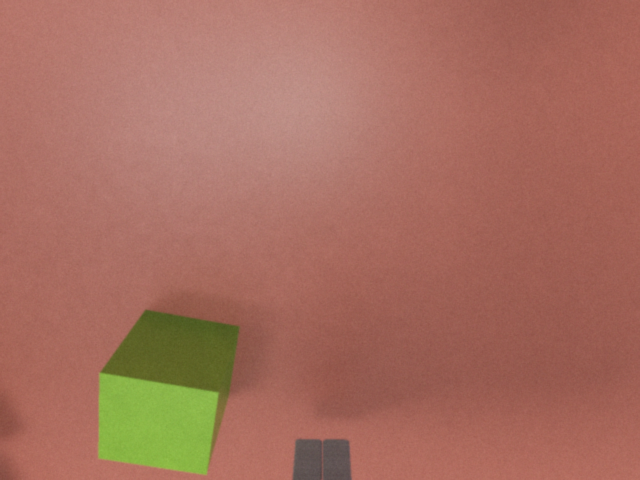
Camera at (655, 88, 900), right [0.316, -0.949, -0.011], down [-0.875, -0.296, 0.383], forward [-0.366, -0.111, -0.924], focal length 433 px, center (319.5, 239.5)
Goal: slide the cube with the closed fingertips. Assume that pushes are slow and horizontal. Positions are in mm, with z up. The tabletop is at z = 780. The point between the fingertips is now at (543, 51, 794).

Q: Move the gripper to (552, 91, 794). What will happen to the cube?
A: It slides along with almost no turn.

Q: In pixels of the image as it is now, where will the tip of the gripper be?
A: (211, 395)
